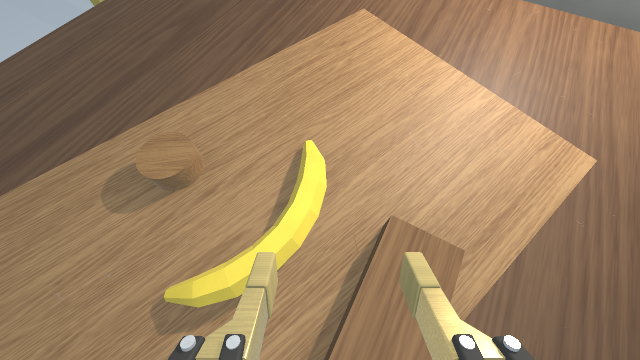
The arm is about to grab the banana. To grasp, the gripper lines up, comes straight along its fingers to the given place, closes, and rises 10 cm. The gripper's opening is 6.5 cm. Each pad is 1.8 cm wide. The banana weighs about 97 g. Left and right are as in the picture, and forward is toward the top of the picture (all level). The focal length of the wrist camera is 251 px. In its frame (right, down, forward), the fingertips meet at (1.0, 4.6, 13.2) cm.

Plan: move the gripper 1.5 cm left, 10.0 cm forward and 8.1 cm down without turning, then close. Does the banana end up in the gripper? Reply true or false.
true

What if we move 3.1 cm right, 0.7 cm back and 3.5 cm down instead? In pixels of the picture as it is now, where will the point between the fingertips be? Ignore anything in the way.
(384, 287)

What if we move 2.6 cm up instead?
(343, 259)

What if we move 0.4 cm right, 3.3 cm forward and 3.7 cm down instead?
(339, 226)

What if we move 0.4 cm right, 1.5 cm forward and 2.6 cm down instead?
(341, 249)
